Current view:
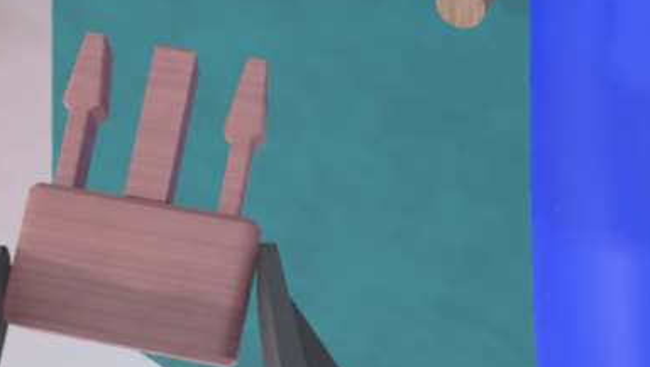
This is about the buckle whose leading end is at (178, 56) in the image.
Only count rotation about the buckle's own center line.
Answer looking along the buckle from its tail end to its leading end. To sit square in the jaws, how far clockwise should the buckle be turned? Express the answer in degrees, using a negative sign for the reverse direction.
+5.2
